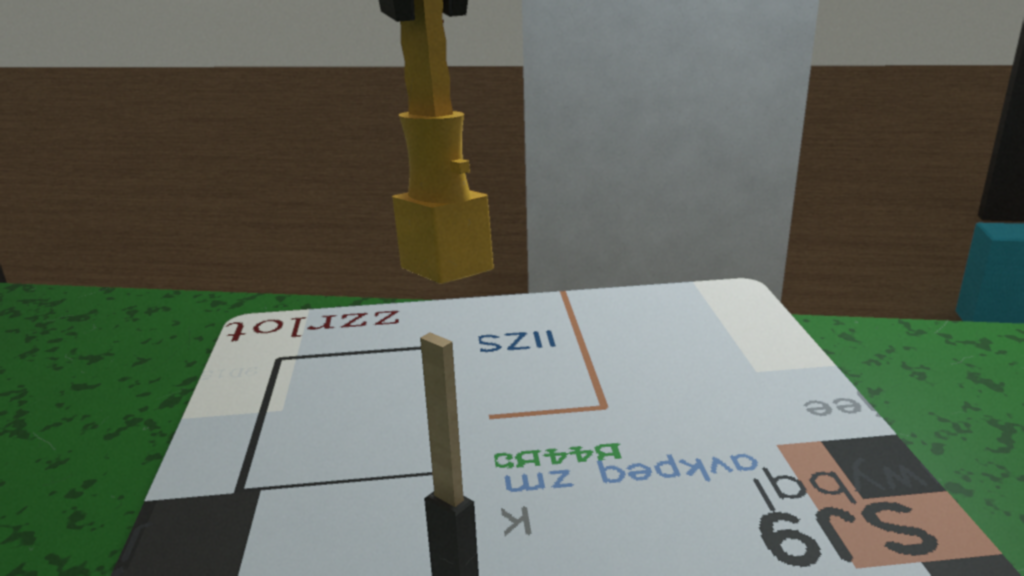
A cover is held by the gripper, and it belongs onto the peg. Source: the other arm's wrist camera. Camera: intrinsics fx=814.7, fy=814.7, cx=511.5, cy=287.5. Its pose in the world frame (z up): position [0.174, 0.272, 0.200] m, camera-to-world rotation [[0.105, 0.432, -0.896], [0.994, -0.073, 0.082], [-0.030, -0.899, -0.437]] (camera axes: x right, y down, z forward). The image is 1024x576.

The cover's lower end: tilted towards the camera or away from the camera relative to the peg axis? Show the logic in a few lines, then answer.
If it were straight, the cover would be seen about 66° from end-on
It's seen about 73° from end-on
Its upper end leans 73 - 66 = 7° away from the camera, so its lower end points towards the camera
So: Towards
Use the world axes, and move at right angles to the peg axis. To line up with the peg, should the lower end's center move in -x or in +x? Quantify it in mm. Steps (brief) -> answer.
Move right ≈ -3.6 mm, along [-0.01, 1.00, 0.00]
Move away from the camera ≈ -5.7 mm, along [-1.00, -0.01, 0.00]
x: -3.6 × -0.01 + -5.7 × -1.0 = 5.7 mm
So: +x, 5.7 mm
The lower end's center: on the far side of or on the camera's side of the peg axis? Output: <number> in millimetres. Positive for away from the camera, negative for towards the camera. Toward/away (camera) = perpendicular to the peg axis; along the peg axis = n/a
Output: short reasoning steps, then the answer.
Lower end at (446, 268), peg at (436, 339)
Gap along the axis ≈ 15.2 mm
Pushed straight on, it lands at (450, 326)
Its miss has a component of 11.6 px away from the camera
Scale that way ≈ 2.05 px/mm
Offset = 11.6 / 2.05 = 5.7 mm
So: 5.7
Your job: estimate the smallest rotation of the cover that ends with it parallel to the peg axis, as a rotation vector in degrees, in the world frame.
[-2, 7, 0]
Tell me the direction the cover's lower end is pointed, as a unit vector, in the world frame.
[0.13, 0.03, -0.99]
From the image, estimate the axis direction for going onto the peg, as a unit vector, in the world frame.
[0.00, 0.00, -1.00]
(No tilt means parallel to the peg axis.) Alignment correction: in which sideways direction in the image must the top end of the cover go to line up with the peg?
Right
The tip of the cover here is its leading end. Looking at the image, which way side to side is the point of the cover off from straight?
Right
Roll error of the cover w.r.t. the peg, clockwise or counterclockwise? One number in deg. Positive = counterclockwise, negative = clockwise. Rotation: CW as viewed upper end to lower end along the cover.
-14
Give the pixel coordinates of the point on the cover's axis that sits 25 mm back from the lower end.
(435, 160)
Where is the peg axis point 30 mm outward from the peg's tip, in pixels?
(426, 218)
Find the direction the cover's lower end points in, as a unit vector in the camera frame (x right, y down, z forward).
[0.07, 0.94, 0.32]
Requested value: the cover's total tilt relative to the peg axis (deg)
8°
